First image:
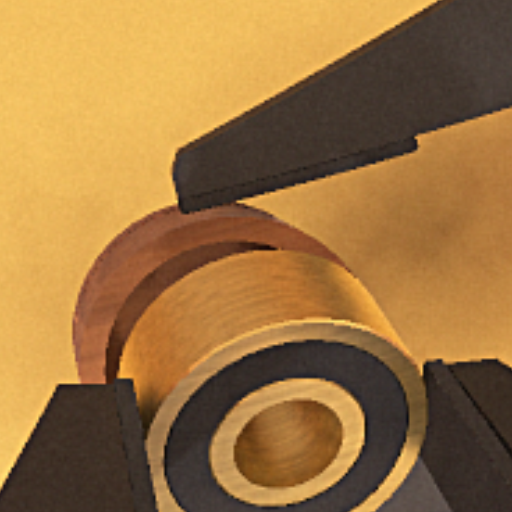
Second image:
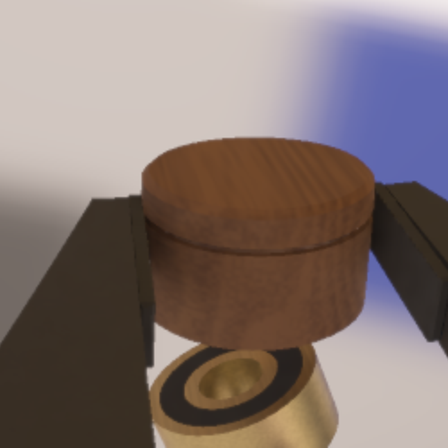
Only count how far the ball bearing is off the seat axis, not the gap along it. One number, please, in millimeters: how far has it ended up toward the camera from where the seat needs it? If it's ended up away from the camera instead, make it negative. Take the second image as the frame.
+1.2 mm
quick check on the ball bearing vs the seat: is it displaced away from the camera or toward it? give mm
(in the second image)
toward the camera, 1.2 mm
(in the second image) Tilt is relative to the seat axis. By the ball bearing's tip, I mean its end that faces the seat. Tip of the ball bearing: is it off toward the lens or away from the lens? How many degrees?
Toward the lens, 4°
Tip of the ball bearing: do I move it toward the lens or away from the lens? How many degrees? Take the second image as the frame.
Away from the lens, 4°
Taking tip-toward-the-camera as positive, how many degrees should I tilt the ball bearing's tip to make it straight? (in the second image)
-4 degrees
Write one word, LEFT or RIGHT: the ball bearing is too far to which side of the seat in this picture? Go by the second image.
LEFT
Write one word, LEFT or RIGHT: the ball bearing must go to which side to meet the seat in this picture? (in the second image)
RIGHT
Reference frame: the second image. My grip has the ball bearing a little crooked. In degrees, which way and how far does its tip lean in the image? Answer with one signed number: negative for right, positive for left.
20°
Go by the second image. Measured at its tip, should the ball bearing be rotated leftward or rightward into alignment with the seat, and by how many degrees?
Rightward, 20°
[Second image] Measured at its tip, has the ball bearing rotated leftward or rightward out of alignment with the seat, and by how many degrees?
Leftward, 20°
